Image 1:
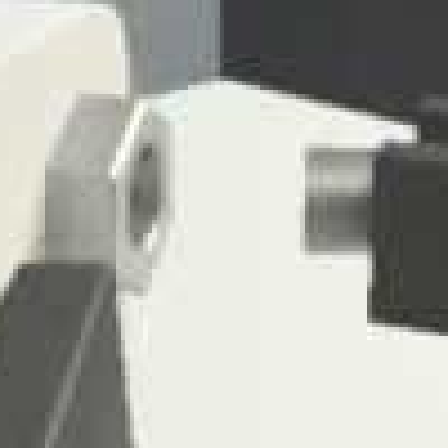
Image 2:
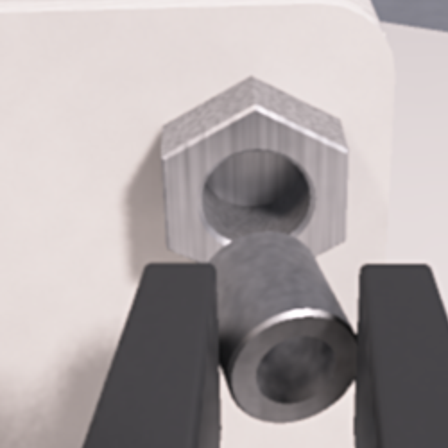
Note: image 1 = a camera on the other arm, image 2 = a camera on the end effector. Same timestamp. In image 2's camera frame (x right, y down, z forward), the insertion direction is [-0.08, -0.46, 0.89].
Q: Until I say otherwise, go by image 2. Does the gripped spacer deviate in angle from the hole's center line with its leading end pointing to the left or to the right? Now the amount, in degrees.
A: Left, 11 deg

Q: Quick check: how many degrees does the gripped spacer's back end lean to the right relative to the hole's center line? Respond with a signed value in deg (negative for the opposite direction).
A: +11

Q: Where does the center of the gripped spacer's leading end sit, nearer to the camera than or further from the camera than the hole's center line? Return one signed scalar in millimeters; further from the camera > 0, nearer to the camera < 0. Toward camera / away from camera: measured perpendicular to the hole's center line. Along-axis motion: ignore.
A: -1.9

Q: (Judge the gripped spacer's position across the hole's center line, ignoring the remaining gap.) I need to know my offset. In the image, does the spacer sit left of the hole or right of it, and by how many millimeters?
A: Left of it, 0.7 mm

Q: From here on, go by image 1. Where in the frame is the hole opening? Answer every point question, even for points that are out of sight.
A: (146, 198)

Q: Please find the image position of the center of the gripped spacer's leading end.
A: (305, 200)

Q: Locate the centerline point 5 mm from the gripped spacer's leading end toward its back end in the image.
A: (347, 201)

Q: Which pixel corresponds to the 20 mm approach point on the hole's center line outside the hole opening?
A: (306, 212)

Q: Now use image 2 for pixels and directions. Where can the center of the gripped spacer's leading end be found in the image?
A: (258, 285)

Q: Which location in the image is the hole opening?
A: (256, 201)

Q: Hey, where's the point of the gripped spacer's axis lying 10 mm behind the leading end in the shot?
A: (284, 343)

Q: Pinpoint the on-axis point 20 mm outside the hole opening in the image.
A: (267, 299)

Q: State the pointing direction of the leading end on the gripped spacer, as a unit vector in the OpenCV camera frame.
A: [-0.26, -0.44, 0.86]

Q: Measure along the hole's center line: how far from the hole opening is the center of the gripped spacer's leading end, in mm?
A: 20.0 mm

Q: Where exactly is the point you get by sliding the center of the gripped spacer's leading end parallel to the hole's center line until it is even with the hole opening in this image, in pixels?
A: (248, 188)

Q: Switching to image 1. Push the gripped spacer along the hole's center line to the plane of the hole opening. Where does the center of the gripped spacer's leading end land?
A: (144, 186)

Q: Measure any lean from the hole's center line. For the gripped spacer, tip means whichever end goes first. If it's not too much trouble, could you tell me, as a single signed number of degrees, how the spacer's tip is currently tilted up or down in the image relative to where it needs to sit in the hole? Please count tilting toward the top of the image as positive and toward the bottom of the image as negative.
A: -4°

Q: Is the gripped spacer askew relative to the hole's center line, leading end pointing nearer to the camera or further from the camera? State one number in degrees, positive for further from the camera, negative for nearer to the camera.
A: -10
